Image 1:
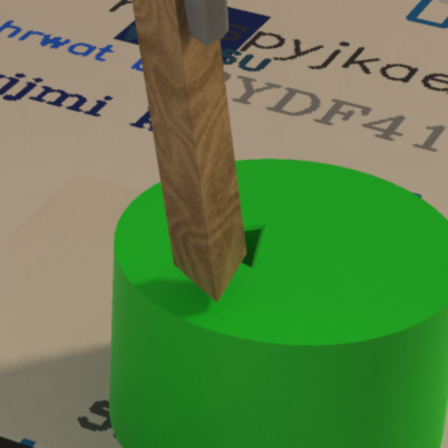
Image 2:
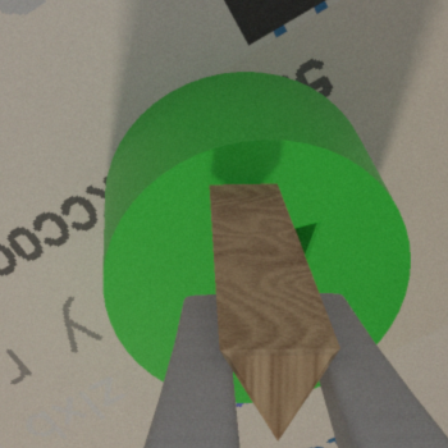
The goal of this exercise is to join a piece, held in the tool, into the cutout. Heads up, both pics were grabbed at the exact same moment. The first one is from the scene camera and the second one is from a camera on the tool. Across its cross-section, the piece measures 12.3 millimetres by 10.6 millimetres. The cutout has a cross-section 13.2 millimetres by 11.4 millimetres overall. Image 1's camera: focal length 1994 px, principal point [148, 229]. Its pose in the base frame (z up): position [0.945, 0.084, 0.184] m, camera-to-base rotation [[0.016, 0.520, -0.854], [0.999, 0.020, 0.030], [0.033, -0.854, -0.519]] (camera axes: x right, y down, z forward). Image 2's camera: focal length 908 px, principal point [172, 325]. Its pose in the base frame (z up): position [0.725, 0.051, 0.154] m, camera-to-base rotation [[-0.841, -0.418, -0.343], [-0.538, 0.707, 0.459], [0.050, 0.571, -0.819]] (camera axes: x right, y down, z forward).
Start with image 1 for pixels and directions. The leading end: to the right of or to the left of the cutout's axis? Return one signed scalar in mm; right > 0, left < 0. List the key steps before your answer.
Leading end at [212, 275], cutout at [234, 242]
Gap along the axis ≈ 2.1 mm
Pushed straight in, it lands at [212, 286]
Its miss has a component of 19.7 px left
Scale that way ≈ 5.91 px/mm
Offset = 19.7 / 5.91 = 3.3 mm
Answer: -3.3

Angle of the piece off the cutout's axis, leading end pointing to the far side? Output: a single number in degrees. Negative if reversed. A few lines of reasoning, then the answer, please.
If it were straight, the piece would be seen about 57° from end-on
It's seen about 46° from end-on
Its tail end leans 57 - 46 = 11° to the near side, so its leading end points to the far side
Answer: 11

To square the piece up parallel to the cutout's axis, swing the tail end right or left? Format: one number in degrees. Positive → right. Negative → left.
8

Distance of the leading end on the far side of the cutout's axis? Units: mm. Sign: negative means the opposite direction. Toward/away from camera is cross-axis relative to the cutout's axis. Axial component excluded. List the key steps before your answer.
Image 1: leading end at [212, 275], cutout at [234, 242]
Image 2: leading end at [243, 202], cutout at [287, 249]
Let g be the gap along the axis, d the offset away from image 1's camera, and s the offset to the right in image 1
s ≈ -3.3 mm
In image 1 it looks -5.7 mm out along the axis: 0.85 g + 0.52 d = -5.7
In image 2 it looks -5.3 mm across the axis (right is positive): 0.56 d - 0.83 s = -5.3
Solving: g = 2.1 mm, d = -14.4 mm
Answer: -14.4

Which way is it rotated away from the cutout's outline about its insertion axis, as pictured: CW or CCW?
CW

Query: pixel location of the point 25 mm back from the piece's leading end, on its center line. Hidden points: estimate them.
[196, 161]

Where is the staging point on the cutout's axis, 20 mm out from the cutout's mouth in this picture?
[241, 140]

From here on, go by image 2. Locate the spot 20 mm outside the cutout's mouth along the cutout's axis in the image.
[305, 307]

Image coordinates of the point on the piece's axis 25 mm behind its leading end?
[250, 240]

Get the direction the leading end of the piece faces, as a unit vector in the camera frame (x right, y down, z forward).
[0.02, -0.36, 0.93]

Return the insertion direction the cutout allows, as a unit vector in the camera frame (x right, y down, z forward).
[-0.05, -0.57, 0.82]

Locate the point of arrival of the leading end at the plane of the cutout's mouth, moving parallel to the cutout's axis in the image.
[241, 197]
